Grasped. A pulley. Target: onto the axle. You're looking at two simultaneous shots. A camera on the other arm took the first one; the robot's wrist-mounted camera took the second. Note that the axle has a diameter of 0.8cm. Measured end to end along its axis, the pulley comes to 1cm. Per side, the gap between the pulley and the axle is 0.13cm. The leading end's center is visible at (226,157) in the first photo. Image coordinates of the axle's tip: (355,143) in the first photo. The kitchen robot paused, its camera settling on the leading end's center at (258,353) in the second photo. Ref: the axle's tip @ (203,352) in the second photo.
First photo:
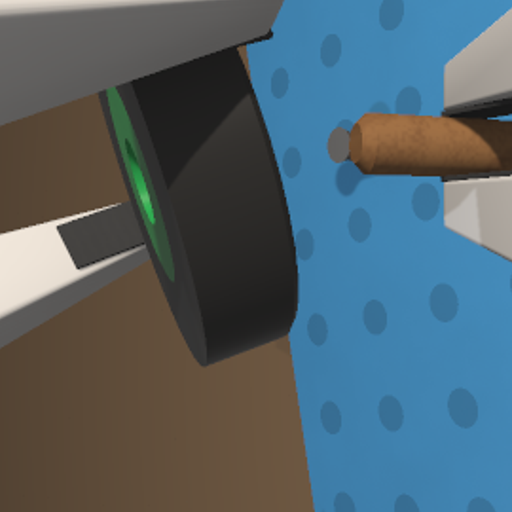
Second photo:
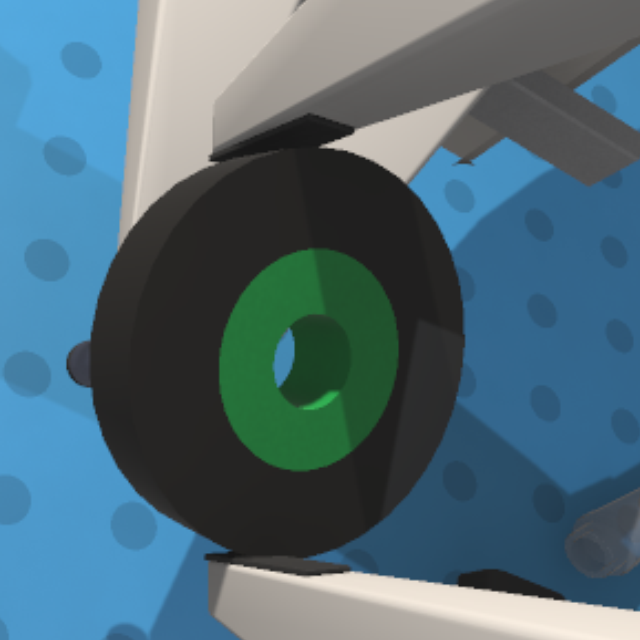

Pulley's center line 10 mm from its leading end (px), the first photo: (143,180)
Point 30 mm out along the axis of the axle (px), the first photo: (108,133)
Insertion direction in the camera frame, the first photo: [0.94, 0.00, 0.35]
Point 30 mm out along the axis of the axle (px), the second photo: (278,344)
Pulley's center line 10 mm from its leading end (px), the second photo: (310,361)
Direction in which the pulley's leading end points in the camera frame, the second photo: [-0.45, -0.18, 0.88]
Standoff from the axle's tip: 16.6 mm
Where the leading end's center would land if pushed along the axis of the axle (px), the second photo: (220,356)
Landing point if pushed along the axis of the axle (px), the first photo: (356,161)
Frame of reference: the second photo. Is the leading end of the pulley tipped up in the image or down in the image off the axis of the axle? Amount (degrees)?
Up, 8°
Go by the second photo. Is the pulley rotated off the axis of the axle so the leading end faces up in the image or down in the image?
Up
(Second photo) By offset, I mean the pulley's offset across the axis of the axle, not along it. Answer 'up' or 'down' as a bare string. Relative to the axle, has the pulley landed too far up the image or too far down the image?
down
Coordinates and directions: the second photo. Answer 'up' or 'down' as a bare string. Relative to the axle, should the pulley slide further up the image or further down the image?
up
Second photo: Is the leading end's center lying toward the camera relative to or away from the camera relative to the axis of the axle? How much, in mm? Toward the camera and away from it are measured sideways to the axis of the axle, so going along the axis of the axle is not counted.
Away, 2.3 mm
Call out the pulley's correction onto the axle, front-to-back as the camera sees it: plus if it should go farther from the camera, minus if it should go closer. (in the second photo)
-2.3 mm
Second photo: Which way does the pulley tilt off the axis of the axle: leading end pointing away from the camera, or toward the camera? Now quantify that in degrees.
Toward, 16°
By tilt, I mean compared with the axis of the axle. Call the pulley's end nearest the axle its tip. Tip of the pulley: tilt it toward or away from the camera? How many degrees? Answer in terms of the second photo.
Away, 16°
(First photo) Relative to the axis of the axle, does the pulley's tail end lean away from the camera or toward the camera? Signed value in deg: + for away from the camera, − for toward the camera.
-3
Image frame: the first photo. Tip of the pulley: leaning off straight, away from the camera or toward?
Away
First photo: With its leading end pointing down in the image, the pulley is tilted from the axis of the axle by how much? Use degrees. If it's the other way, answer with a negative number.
-17
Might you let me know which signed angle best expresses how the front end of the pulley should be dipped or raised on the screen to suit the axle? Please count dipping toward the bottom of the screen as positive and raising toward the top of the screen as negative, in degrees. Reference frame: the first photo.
+17°
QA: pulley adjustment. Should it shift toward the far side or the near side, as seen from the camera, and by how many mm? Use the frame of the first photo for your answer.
Far side, 0.8 mm
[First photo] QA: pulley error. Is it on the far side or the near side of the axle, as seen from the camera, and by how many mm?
Near side, 0.8 mm
